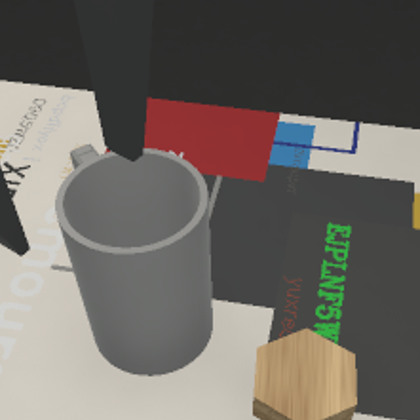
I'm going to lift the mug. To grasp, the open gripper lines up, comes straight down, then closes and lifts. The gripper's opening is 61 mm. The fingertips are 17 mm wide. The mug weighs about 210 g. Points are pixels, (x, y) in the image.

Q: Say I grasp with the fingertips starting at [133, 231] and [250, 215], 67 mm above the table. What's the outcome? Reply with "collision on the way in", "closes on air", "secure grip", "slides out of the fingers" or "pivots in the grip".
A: secure grip
